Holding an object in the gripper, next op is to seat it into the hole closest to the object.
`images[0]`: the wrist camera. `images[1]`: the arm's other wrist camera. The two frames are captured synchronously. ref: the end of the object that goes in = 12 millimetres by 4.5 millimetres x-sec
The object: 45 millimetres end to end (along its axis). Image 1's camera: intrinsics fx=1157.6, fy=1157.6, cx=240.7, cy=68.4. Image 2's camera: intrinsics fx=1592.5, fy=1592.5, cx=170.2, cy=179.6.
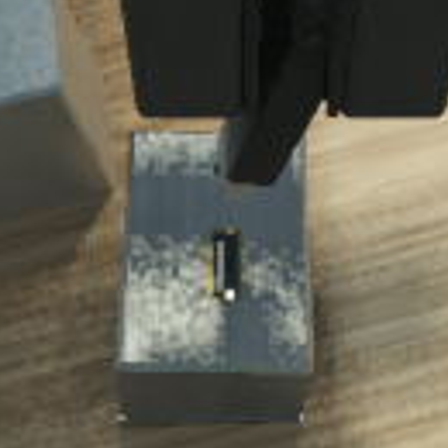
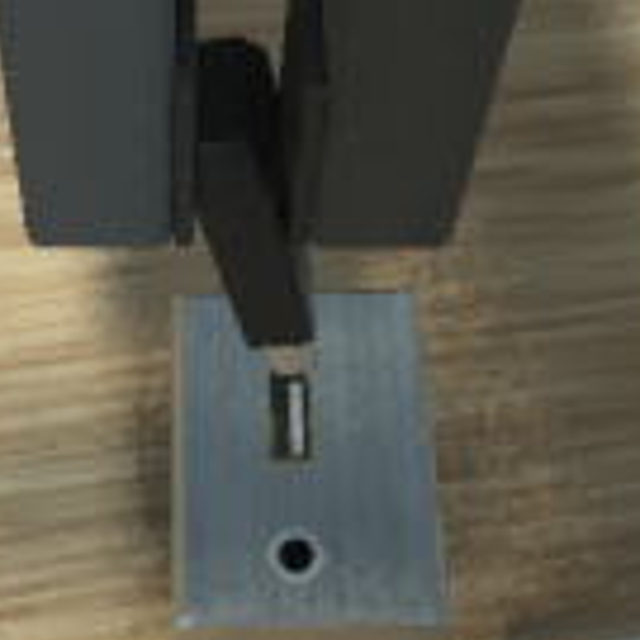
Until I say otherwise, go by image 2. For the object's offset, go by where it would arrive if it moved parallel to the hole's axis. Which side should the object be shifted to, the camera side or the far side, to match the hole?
The far side, 3.4 mm.

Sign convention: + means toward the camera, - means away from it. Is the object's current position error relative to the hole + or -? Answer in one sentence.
The error is +.

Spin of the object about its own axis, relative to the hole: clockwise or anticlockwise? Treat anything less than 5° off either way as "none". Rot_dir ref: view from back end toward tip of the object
none

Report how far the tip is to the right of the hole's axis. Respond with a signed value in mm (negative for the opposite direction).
0.2

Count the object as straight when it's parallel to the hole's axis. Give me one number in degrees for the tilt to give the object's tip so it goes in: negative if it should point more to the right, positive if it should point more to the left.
+10°

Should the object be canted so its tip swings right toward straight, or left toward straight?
Left
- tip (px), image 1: (233, 164)
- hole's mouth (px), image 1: (225, 264)
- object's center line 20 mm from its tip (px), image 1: (262, 103)
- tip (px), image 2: (295, 326)
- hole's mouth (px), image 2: (290, 416)
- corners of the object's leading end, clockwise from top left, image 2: (273, 281), (312, 277), (317, 372), (277, 376)
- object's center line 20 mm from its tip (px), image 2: (265, 232)
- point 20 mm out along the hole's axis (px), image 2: (292, 346)
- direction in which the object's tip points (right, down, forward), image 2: [0.21, 0.55, 0.81]
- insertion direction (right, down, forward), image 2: [0.05, 0.54, 0.84]
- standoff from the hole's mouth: 31.6 mm
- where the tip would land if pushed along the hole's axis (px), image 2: (290, 440)
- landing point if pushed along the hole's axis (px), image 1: (226, 246)
